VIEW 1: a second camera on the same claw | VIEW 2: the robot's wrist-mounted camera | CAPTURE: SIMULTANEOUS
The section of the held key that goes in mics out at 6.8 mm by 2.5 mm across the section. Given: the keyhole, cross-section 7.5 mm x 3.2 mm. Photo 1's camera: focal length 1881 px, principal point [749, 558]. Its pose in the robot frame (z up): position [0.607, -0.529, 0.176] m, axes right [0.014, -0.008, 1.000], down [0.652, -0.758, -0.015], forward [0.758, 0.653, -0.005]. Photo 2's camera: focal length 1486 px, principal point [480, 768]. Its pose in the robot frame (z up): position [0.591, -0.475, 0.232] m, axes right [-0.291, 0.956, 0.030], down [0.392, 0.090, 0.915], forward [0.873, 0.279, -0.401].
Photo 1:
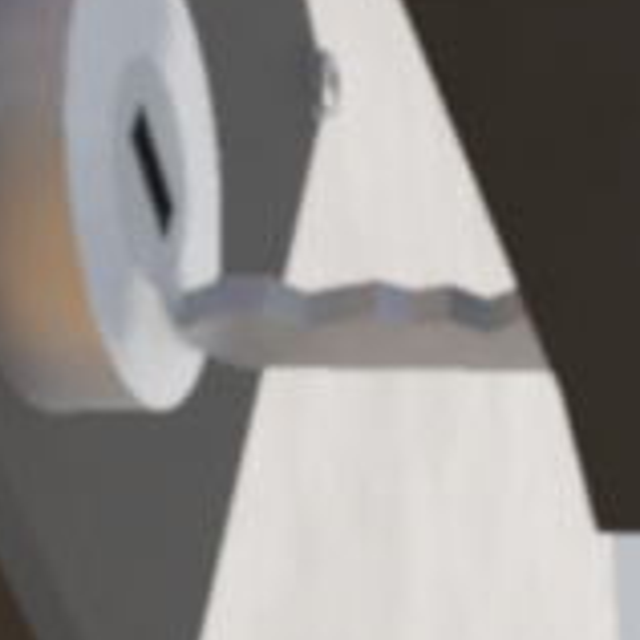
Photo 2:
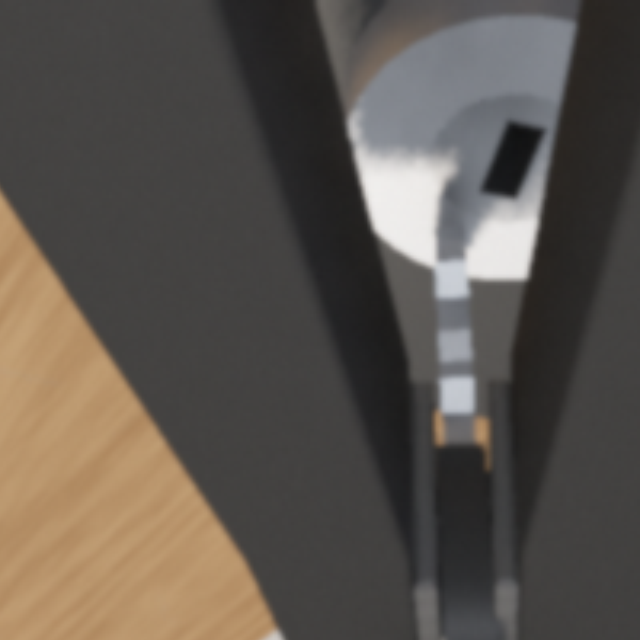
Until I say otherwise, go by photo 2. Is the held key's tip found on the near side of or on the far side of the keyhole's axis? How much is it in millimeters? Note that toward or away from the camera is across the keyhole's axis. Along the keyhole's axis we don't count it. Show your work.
Photo 2: tip at [449, 234], keyhole at [512, 160]
Photo 1: tip at [184, 320], keyhole at [152, 173]
Let g be the gap along the axis, d the offset away from photo 2's camera, and s the offset to the right in photo 2
s ≈ -5.3 mm
In photo 2 it looks 5.2 mm out along the axis: 0.7 g + 0.72 d + 0.02 s = 5.2
In photo 1 it looks 1.2 mm out along the axis: 0.95 g + 0.25 d + 0.17 s = 1.2
Solving: g = 0.4 mm, d = 7.0 mm
=> far side, 7.0 mm
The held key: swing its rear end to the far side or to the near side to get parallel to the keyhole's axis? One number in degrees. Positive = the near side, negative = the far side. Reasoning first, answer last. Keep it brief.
If it were straight, the held key would be seen about 47° from end-on
It's seen about 52° from end-on
Its rear end leans 52 - 47 = 5° to the far side, so its tip points to the near side
=> 5
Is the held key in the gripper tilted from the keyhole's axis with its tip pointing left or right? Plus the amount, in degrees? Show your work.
Tip at [449, 234]
30 mm back along its center line: [465, 562]
If it were straight, that would be at [458, 545]
The difference has a component of 5.2 px right
At about 13.3 px/mm, that's 5.2 / 13.3 = 0.4 mm
Its rear end leans asin(0.4 / 30) = 1° that way, so its tip points left
=> left, 1°
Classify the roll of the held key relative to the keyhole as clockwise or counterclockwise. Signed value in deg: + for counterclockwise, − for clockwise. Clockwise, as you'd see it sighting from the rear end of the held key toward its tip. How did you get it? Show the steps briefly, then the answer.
Across its tip, its midline runs from [434, 234] to [464, 233]
Matched to the keyhole, that would run from [434, 231] to [464, 236]
So it's rolled about 17° counterclockwise
=> 17
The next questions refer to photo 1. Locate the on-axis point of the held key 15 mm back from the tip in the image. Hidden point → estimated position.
[444, 324]
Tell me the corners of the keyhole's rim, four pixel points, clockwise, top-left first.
[140, 100], [174, 208], [163, 244], [128, 135]
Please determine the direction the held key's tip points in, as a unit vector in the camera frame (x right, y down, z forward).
[-1.00, -0.01, -0.08]
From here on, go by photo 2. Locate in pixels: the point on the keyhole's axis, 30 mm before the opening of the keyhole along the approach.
[529, 483]
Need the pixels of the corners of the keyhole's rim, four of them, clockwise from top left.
[507, 119], [547, 128], [516, 199], [478, 192]
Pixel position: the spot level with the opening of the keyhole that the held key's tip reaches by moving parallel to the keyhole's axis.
[449, 231]
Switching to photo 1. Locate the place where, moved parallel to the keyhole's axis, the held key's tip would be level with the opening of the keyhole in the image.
[180, 320]
